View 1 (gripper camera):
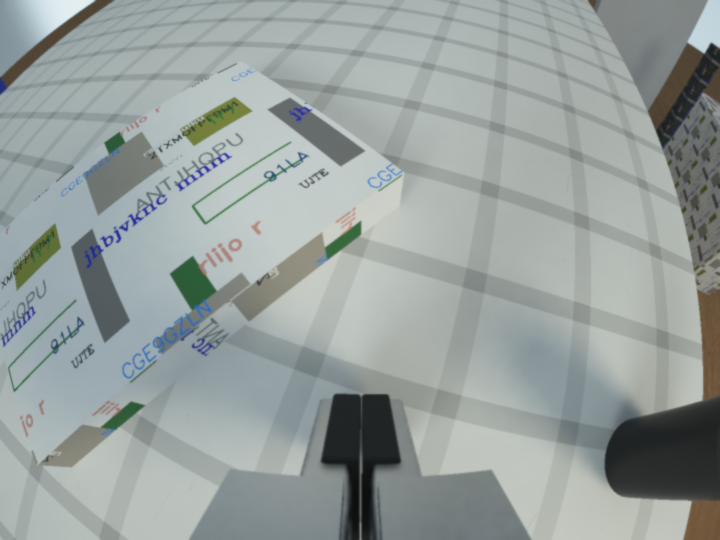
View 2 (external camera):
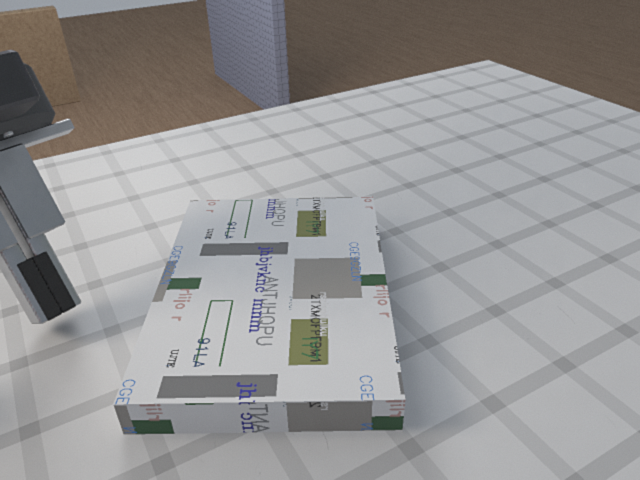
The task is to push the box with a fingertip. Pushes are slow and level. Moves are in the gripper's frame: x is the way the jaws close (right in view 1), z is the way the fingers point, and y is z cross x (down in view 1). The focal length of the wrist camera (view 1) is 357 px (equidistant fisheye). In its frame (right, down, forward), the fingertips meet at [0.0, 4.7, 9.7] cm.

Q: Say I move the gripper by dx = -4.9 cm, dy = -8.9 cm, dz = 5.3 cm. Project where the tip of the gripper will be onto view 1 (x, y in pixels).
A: [247, 165]

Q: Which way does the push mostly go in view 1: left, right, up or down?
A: up

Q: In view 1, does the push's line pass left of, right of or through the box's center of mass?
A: Right of it

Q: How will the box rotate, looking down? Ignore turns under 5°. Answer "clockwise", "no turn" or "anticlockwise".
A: anticlockwise
